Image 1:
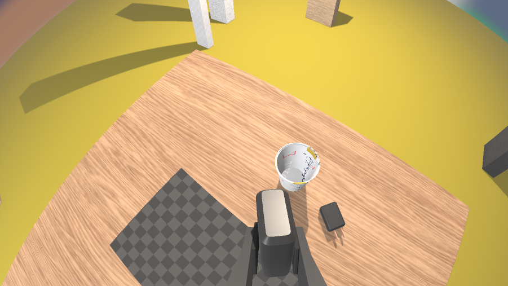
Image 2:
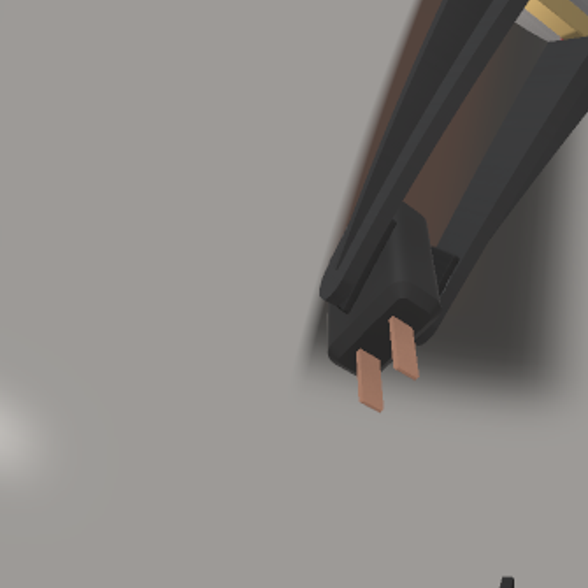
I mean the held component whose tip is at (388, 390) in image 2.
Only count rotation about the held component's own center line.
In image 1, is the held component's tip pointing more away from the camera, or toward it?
away
